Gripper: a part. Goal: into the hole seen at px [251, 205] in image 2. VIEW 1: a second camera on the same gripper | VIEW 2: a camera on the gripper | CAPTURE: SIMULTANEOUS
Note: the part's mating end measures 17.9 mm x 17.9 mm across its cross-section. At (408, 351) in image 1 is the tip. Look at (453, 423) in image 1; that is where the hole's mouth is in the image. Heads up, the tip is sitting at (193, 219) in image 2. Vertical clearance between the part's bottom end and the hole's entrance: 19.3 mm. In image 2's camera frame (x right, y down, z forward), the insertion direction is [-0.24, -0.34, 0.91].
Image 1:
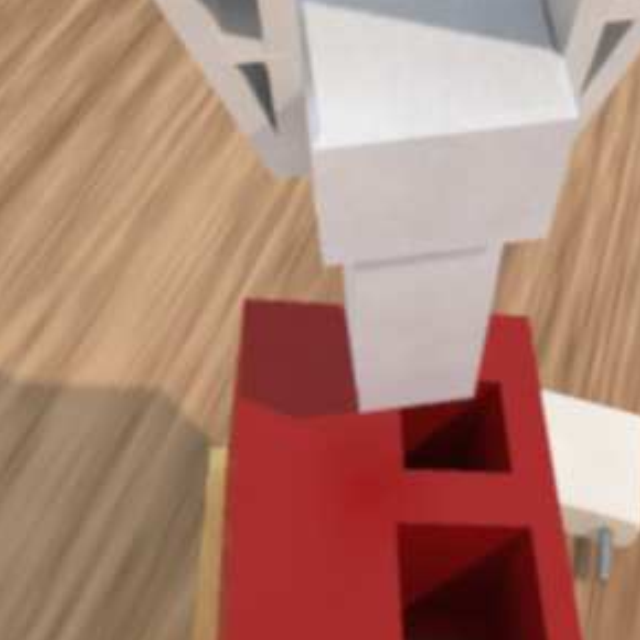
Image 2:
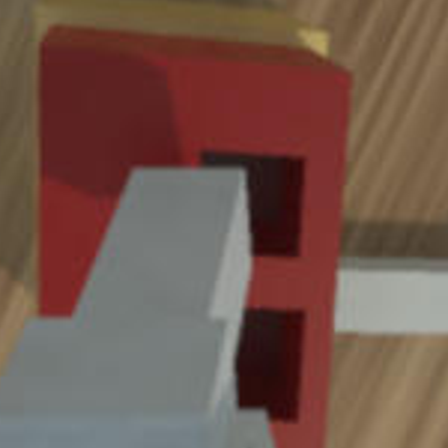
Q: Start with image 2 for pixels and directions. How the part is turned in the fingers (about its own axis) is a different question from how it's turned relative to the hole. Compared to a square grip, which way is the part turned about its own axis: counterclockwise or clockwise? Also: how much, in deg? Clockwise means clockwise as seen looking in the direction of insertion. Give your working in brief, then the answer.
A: Across its tip, its midline runs from (139, 219) to (247, 219)
Square in the fingers, that would run from (139, 219) to (247, 219)
So it's rolled about 0°
Answer: 0 deg

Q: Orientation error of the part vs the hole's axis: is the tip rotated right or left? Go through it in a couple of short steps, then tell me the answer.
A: Tip at (193, 219)
50 mm back along its center line: (149, 369)
If it were straight, that would be at (214, 291)
The difference has a component of 70.1 px left
At about 7.53 px/mm, that's 70.1 / 7.53 = 9.3 mm
Its rear end leans asin(9.3 / 50) = 11° that way, so its tip points right
Answer: Right

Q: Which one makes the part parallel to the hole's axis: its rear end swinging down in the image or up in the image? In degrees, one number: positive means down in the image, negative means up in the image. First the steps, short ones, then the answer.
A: Tip at (193, 219)
50 mm back along its center line: (149, 369)
If it were straight, that would be at (214, 291)
The difference has a component of 78.1 px down in the image
At about 7.14 px/mm, that's 78.1 / 7.14 = 10.9 mm
Its rear end leans asin(10.9 / 50) = 13° that way, so its tip points up in the image
Answer: -13

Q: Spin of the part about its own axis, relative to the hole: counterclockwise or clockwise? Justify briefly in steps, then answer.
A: Across its tip, its midline runs from (139, 219) to (247, 219)
Matched to the hole, that would run from (139, 213) to (247, 225)
So it's rolled about 7° counterclockwise
Answer: Counterclockwise

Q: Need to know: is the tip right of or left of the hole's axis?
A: Left

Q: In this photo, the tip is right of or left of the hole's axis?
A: Left

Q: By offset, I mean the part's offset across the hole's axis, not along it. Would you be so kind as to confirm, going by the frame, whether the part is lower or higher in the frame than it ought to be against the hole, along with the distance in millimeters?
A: Higher, 1.7 mm

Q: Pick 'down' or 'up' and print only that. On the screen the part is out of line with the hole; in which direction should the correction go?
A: down
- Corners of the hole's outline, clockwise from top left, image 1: (397, 376), (500, 381), (512, 473), (403, 469)
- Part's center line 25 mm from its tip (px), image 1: (411, 283)
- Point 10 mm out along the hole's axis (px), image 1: (465, 390)
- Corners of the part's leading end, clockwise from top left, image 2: (133, 168), (244, 169), (251, 267), (145, 267)
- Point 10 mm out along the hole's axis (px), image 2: (256, 215)
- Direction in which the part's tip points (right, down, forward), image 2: [-0.05, -0.55, 0.83]
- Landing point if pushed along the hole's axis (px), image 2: (187, 198)
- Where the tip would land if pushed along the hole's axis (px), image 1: (389, 418)

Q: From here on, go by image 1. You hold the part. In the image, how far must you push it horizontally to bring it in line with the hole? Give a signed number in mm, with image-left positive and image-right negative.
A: -10.9 mm

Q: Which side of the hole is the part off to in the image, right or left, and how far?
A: Left, 10.9 mm

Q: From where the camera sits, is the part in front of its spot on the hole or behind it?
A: in front

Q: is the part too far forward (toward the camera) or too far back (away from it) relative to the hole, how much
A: too far forward, 3.3 mm
